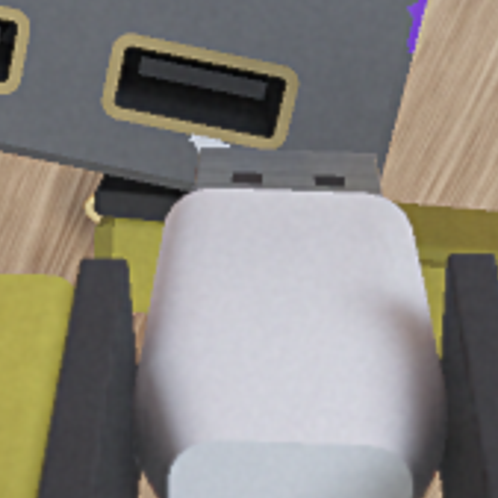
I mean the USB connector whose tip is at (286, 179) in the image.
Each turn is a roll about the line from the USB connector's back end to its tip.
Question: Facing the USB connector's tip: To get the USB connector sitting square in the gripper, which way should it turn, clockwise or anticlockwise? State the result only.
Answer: Clockwise

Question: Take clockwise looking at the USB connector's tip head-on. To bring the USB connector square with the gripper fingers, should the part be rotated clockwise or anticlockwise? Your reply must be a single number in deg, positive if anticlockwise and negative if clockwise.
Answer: -3

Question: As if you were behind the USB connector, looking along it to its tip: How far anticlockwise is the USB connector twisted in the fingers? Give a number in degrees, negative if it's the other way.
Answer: -3
